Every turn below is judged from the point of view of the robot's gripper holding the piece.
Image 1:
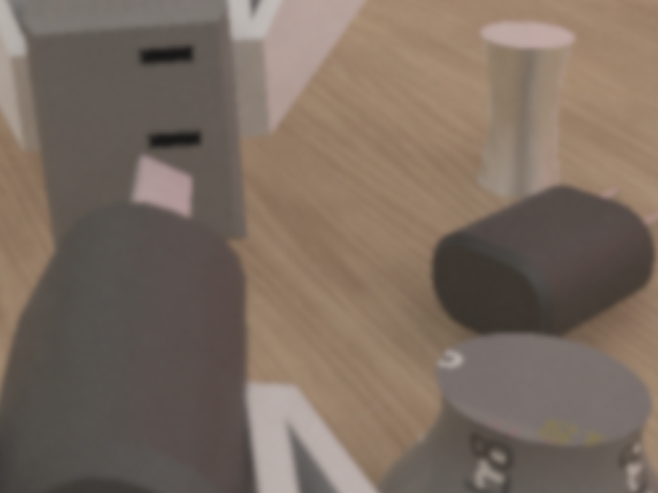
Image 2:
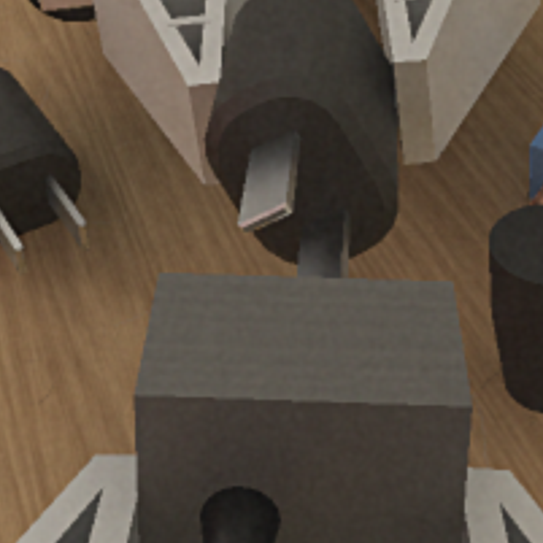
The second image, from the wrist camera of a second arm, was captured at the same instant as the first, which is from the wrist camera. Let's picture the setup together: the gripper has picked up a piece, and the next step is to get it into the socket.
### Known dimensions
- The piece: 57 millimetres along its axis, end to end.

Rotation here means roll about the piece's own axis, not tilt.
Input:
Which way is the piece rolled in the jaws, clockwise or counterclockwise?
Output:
clockwise
